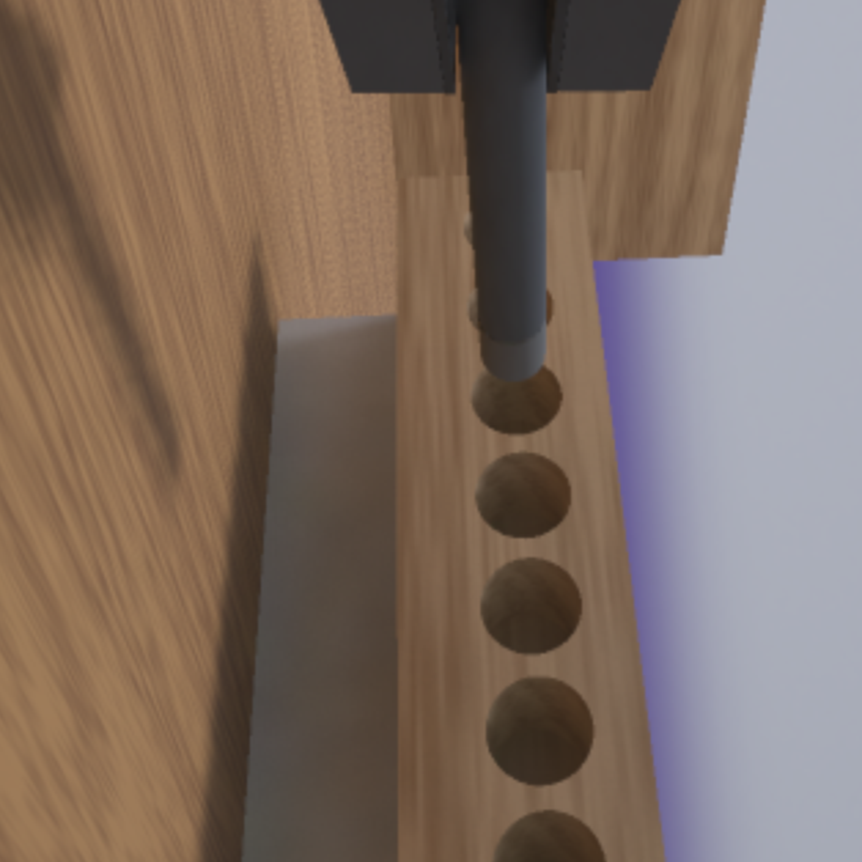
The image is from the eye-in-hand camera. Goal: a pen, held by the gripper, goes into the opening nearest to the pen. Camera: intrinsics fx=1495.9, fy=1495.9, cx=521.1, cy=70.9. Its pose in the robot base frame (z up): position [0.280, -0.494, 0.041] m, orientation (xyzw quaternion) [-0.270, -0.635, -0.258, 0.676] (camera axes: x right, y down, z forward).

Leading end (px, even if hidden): [513, 354]
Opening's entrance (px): [523, 494]
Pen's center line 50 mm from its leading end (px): [506, 172]
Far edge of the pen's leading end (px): [513, 331]
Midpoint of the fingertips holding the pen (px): [500, 38]
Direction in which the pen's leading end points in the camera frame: [0.01, 0.60, 0.80]
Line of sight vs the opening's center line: 30°
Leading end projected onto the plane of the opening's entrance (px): [512, 509]
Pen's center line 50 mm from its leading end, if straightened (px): [513, 122]
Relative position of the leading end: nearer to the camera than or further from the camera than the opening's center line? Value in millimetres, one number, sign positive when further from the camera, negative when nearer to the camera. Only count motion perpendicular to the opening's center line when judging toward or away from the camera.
-3.0
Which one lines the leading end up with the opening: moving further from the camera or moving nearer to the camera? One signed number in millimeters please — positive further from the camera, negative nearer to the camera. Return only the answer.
3.0
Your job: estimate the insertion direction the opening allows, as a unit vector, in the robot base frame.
[0.00, 1.00, 0.00]
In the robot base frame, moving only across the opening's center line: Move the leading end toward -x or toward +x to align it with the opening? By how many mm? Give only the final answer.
-x, 2.8 mm
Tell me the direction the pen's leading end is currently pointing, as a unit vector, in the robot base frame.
[-0.16, 0.99, 0.03]
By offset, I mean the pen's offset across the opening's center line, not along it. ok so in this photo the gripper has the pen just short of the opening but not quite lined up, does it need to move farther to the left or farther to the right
farther to the right
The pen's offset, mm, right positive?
-1.8 mm
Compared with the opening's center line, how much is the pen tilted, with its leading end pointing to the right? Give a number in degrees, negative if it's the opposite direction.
1
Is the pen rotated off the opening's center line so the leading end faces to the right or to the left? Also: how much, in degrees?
Right, 1°
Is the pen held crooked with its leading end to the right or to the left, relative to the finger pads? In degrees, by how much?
Right, 1°
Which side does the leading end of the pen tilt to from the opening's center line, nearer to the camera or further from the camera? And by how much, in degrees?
Further, 9°
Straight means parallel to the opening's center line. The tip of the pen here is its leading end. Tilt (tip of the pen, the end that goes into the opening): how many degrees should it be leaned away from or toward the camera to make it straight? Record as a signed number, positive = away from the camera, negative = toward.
-9°
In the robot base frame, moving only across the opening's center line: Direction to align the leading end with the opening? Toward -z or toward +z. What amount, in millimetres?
+z, 2.0 mm
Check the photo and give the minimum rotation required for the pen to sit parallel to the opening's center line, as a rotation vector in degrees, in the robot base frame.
[-2, 0, -9]
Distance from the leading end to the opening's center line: 3.5 mm
